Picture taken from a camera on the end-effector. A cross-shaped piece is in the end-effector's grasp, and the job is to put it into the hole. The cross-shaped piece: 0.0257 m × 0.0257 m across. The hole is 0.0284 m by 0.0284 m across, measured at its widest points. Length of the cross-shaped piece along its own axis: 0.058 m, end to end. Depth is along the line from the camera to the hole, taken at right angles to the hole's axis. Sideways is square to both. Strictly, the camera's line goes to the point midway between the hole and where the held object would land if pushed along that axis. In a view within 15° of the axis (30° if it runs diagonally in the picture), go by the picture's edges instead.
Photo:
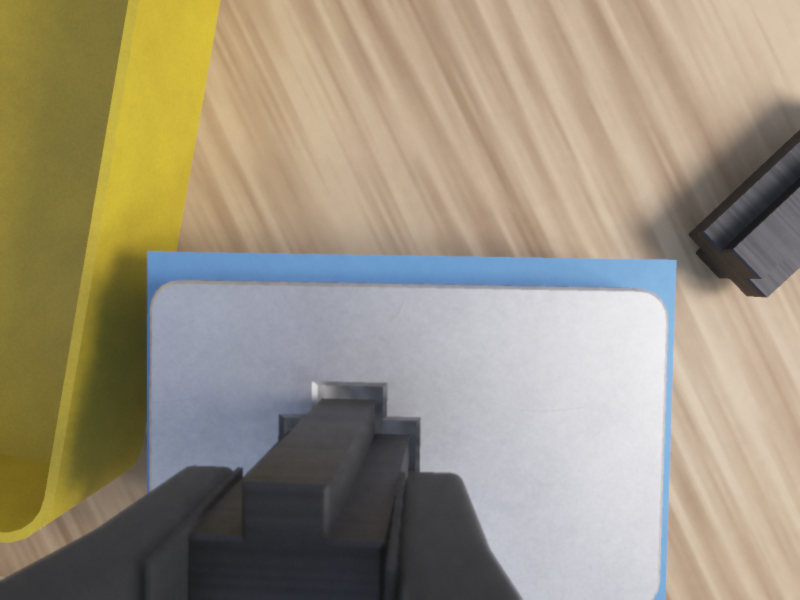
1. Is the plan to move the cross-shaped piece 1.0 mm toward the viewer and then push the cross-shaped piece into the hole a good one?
Yes. It's already straight, so go ahead.

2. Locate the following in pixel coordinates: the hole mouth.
[348, 452]

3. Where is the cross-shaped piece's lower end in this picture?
[348, 458]

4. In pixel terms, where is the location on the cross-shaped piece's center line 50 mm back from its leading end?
[296, 557]

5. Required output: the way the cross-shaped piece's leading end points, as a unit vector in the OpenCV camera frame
[0.07, -0.05, 1.00]

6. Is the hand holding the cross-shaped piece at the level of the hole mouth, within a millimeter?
yes

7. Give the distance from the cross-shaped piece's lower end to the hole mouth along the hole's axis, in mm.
0.6 mm

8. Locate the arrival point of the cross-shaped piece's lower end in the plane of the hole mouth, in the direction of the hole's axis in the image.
[348, 457]
